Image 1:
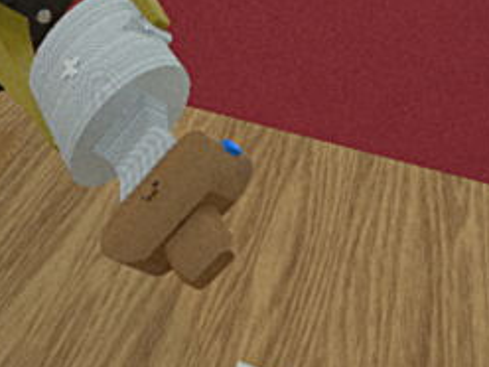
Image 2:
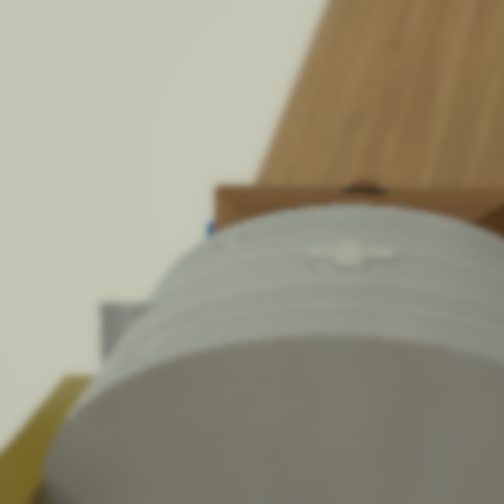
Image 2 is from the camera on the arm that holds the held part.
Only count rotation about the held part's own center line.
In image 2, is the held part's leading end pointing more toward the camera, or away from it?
away
